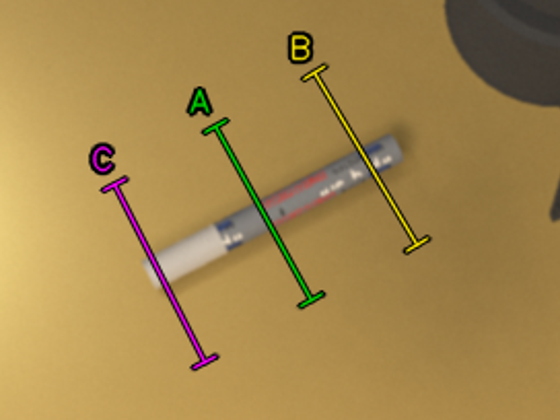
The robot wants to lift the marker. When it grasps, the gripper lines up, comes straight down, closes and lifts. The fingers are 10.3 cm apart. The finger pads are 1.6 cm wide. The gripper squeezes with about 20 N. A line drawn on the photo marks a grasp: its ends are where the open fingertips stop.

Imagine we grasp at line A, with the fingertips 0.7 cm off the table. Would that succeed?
Yes.
